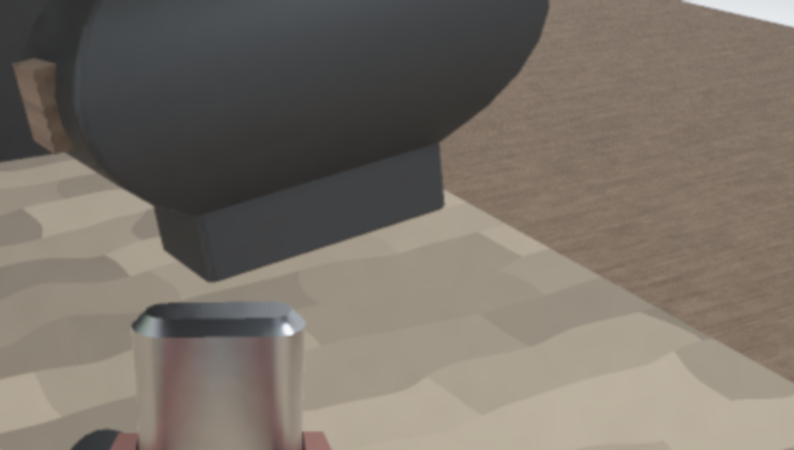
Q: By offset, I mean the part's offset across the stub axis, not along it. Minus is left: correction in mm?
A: -11 mm
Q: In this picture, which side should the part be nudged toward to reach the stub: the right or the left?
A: It should be nudged toward the left.
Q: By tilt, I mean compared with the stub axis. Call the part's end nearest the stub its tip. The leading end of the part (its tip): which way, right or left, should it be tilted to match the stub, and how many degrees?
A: Left, 10°
